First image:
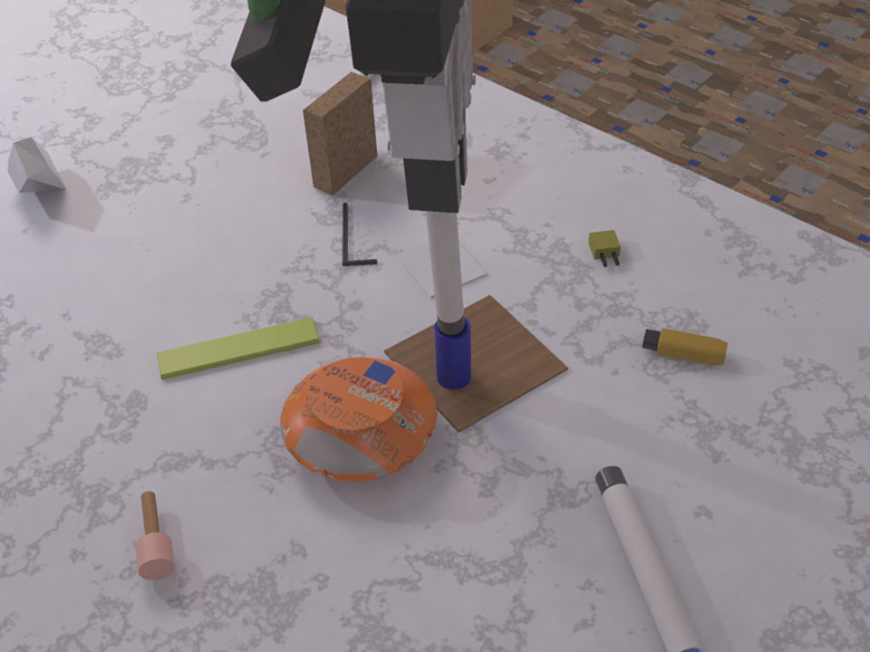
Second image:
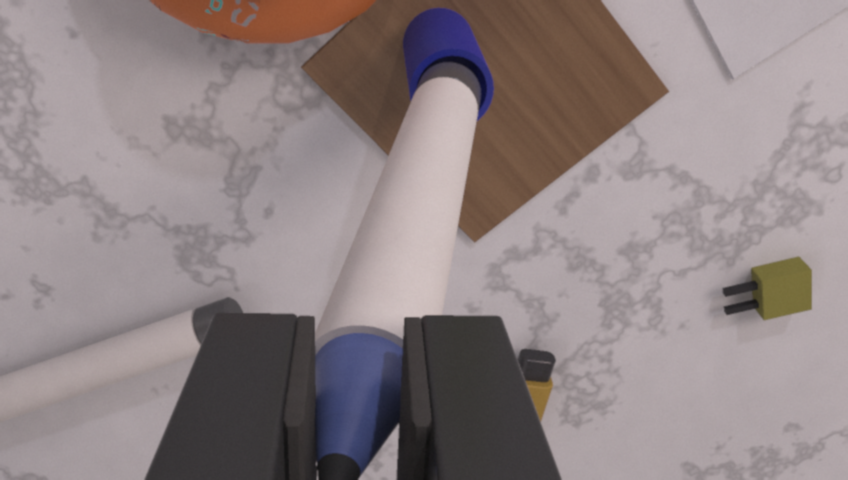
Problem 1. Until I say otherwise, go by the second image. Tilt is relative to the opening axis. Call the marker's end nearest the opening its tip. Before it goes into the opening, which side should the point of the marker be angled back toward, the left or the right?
It should be angled back toward the left.
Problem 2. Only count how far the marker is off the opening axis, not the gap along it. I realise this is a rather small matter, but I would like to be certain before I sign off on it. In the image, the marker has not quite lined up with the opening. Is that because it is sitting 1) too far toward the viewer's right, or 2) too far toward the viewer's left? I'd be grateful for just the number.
2
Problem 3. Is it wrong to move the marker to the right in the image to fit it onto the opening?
No
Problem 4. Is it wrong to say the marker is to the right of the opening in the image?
Yes
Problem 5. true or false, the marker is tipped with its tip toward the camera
false
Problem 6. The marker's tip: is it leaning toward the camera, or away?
away
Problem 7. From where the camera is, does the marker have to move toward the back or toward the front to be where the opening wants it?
back
